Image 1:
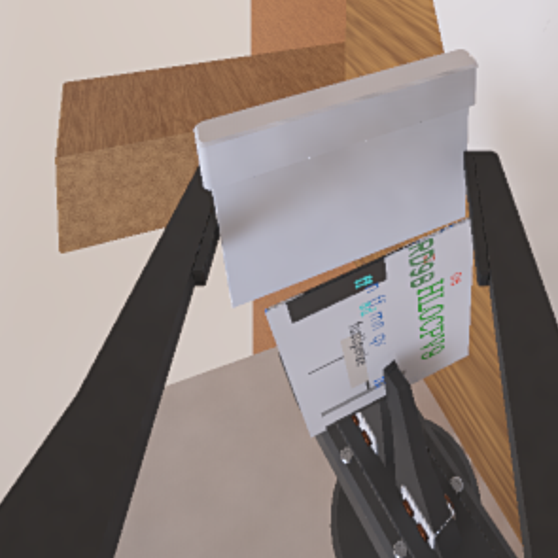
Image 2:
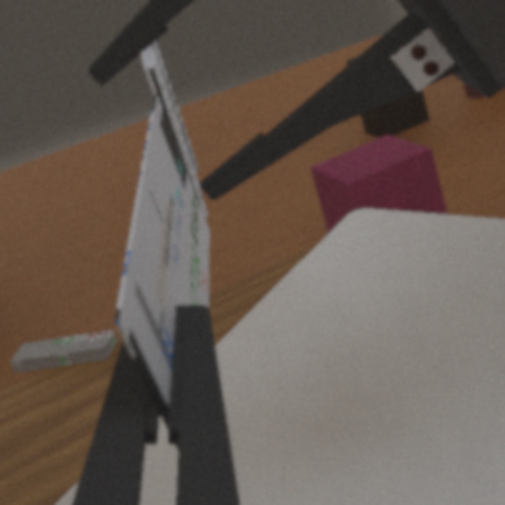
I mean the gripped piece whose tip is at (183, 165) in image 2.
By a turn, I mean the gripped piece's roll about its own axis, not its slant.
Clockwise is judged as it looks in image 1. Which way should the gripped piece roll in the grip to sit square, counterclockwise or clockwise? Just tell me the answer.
counterclockwise
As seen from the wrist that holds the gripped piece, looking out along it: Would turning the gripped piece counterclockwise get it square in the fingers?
no
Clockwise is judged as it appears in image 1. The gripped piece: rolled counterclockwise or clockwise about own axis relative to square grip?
clockwise
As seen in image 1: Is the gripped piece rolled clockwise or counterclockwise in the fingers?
clockwise
